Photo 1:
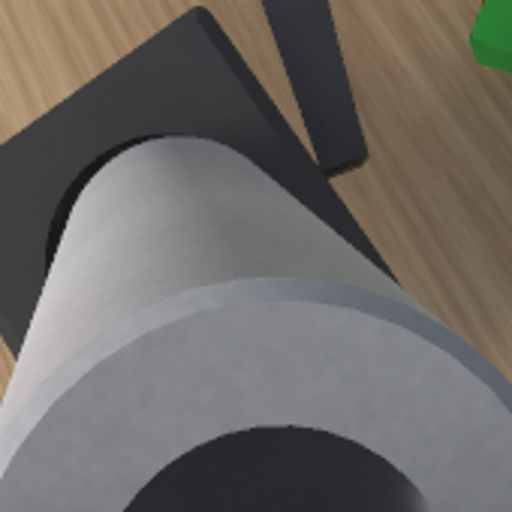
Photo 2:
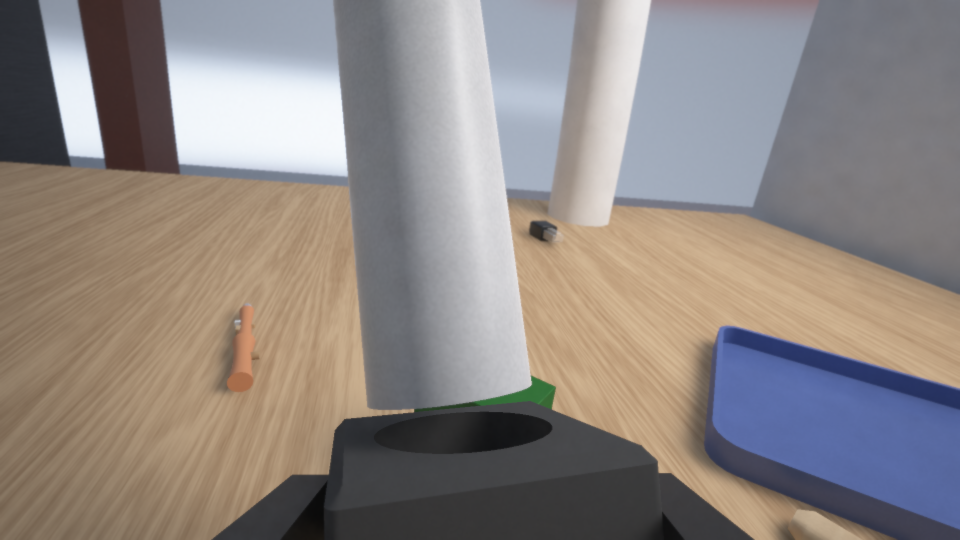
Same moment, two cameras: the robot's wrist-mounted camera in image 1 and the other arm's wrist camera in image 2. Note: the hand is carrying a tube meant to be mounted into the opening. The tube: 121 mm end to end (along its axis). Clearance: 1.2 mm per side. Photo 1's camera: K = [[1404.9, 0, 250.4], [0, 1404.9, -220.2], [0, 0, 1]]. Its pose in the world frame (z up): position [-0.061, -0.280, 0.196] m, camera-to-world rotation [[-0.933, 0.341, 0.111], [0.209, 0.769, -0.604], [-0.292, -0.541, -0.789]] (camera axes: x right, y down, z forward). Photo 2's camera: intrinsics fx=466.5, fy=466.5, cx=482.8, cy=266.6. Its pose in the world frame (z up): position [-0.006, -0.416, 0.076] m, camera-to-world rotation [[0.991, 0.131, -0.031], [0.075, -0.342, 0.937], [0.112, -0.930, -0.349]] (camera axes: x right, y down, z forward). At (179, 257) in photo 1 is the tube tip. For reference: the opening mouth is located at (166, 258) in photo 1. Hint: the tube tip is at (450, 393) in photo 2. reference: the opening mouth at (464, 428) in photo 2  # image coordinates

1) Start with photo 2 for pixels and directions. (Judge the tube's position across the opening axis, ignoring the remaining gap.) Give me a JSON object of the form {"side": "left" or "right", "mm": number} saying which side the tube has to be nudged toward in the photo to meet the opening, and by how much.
{"side": "right", "mm": 2.2}
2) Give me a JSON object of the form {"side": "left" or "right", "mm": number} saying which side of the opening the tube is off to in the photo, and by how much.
{"side": "left", "mm": 2.2}
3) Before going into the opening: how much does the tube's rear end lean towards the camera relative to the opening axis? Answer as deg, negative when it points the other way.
-1.8
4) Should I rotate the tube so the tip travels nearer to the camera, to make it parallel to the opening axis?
no
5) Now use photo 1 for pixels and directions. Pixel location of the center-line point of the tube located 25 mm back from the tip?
(187, 288)
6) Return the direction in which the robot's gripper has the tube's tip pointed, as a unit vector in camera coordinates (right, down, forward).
[-0.09, 0.19, 0.98]
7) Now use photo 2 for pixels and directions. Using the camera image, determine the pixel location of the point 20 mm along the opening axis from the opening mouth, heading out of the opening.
(459, 319)
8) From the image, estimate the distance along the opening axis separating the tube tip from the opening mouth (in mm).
6.5
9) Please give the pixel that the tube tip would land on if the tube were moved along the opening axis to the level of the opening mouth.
(451, 429)
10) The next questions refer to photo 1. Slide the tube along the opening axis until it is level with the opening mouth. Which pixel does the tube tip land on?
(181, 250)
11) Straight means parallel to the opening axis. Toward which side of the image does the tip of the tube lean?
Left
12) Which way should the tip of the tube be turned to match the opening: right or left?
Right
